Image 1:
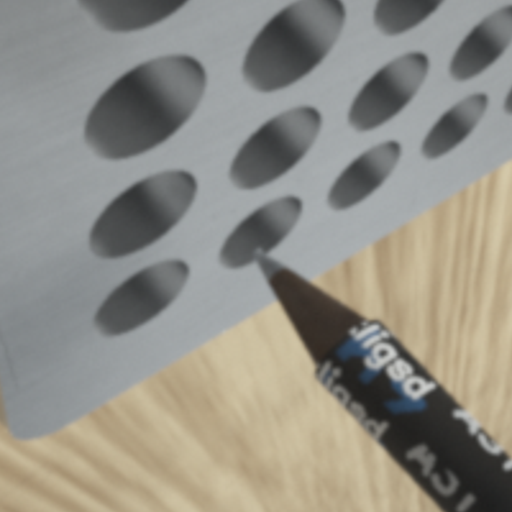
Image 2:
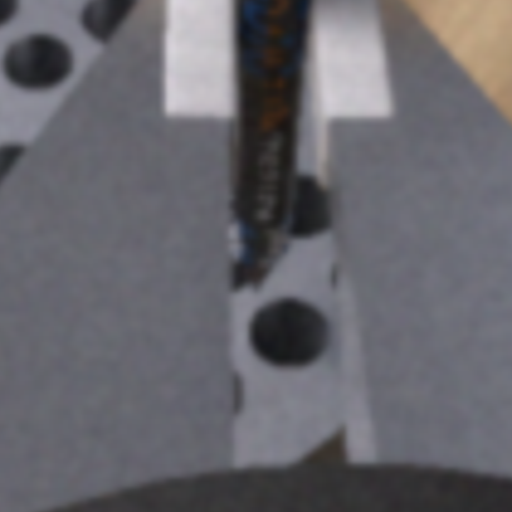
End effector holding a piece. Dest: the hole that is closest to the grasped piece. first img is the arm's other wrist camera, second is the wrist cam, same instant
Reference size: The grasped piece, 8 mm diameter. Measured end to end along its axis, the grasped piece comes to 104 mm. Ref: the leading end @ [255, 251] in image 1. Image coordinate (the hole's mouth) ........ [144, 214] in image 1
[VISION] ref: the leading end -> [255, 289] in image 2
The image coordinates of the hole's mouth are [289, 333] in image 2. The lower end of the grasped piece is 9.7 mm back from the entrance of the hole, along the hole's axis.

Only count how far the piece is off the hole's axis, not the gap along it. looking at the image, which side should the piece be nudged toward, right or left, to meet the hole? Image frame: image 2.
right

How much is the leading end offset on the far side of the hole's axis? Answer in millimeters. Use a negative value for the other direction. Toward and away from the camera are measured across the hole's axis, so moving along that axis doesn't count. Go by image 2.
+1

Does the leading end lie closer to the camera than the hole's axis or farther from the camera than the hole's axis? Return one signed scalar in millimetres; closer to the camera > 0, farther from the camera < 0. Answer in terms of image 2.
-1

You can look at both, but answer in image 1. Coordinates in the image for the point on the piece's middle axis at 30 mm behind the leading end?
[475, 483]

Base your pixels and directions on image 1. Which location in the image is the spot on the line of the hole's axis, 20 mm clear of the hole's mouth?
[290, 368]

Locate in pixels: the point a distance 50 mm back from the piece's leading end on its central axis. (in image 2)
[269, 65]

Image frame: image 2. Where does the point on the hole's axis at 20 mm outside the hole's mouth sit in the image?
[296, 260]

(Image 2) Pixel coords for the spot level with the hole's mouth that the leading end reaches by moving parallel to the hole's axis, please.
[253, 323]

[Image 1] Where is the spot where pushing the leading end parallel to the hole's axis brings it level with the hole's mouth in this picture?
[184, 177]
